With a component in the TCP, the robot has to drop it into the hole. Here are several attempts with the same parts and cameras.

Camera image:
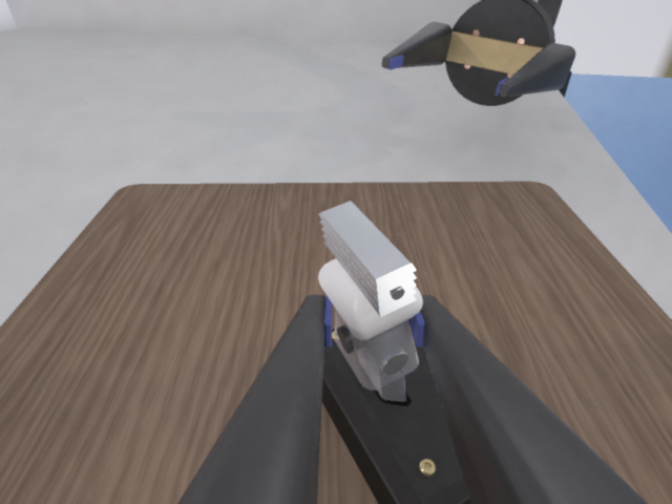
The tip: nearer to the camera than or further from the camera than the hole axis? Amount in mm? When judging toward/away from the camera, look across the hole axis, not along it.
nearer, 0.6 mm

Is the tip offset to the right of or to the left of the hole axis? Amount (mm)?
0.0 mm

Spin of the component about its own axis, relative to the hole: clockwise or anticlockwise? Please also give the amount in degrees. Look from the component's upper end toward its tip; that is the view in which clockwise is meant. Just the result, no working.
clockwise, 2°

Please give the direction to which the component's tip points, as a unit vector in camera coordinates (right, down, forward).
[0.13, 0.75, 0.65]

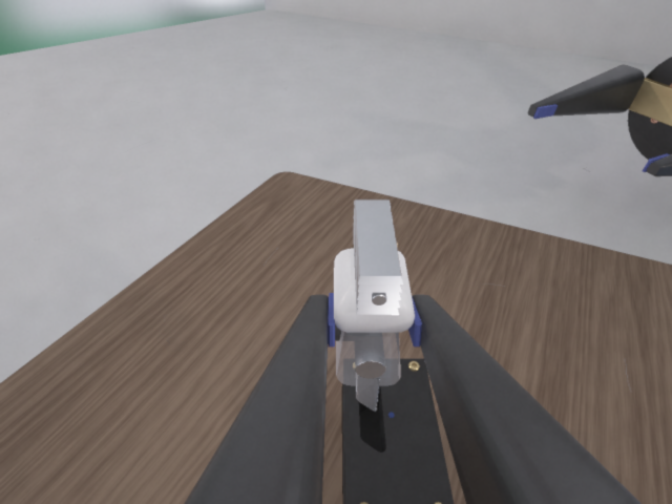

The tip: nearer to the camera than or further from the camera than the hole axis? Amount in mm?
nearer, 2.4 mm

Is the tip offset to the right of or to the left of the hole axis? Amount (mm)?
left, 3.2 mm

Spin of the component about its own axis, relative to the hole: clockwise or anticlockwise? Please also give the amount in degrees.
0°

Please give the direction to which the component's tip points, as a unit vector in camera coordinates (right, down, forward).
[0.00, 0.76, 0.65]

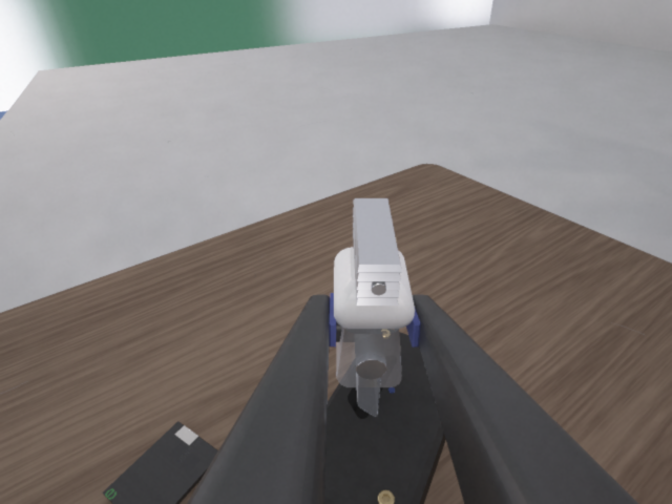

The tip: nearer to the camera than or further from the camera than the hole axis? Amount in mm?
nearer, 2.5 mm

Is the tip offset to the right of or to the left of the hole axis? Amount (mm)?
left, 1.7 mm

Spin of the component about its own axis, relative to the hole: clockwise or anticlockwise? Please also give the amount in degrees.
anticlockwise, 28°

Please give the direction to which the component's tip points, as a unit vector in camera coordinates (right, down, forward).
[0.00, 0.81, 0.58]

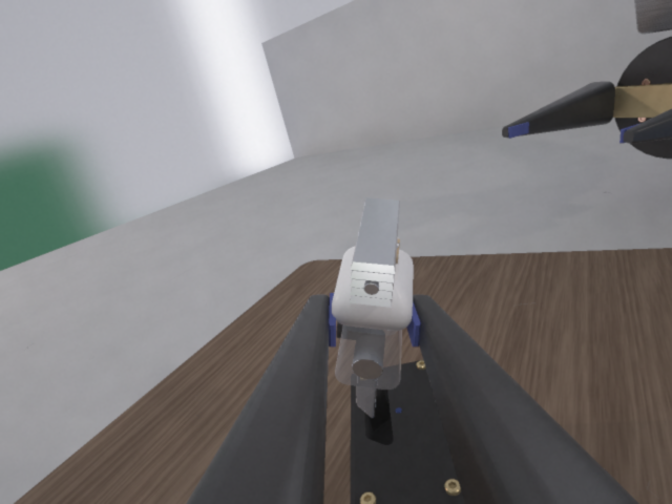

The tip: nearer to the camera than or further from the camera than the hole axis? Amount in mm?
nearer, 2.9 mm

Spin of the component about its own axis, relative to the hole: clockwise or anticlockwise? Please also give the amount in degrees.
clockwise, 9°

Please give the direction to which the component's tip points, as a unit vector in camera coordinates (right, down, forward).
[0.00, 0.81, 0.58]

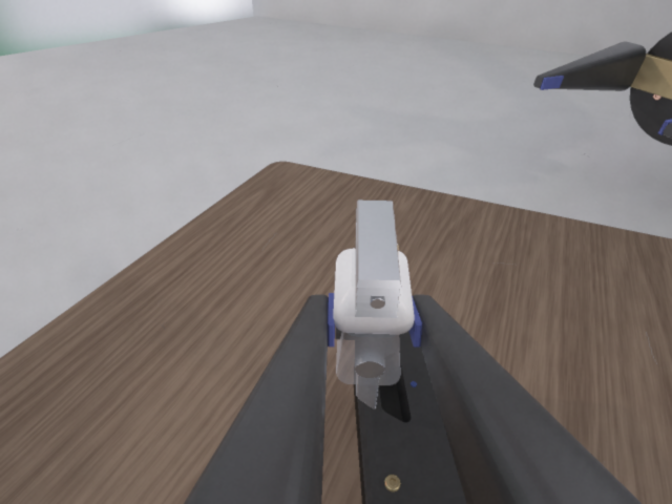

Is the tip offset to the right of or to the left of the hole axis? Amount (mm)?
left, 8.7 mm

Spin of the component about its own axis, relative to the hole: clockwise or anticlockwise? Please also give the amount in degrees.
clockwise, 4°

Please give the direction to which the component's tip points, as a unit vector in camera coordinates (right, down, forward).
[0.00, 0.74, 0.67]

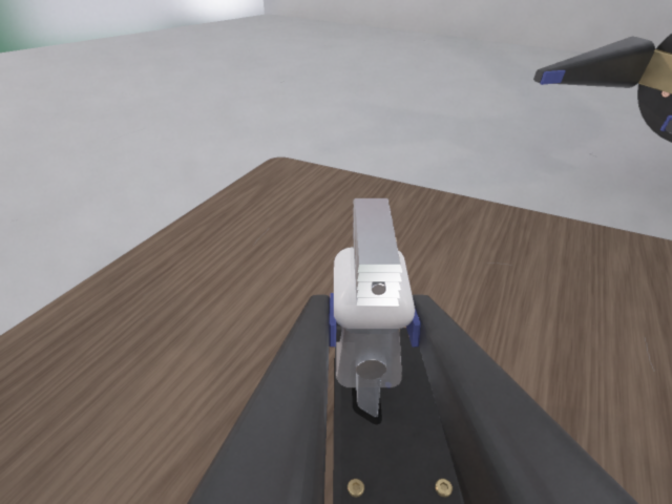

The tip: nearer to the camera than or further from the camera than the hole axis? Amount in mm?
0.0 mm

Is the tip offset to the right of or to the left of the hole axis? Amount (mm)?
0.0 mm

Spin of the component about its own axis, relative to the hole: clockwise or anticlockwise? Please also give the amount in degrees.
0°

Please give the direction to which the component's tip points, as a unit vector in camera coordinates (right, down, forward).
[0.00, 0.81, 0.58]

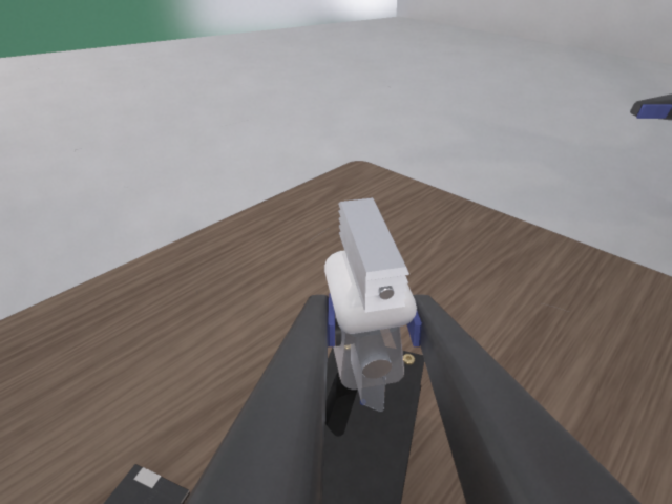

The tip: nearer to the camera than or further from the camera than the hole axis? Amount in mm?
further, 1.6 mm

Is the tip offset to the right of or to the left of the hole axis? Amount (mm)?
right, 7.1 mm

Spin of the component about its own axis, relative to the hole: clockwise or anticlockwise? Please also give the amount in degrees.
anticlockwise, 28°

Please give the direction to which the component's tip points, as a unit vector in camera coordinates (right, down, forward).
[0.02, 0.79, 0.62]

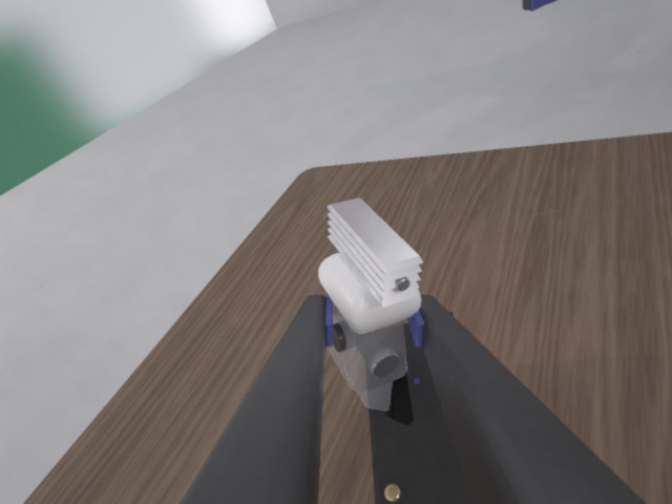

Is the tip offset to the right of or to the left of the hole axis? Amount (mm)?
left, 8.6 mm

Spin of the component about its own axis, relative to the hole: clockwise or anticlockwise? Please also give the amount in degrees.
anticlockwise, 25°

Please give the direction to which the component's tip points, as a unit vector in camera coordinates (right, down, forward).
[0.00, 0.81, 0.58]
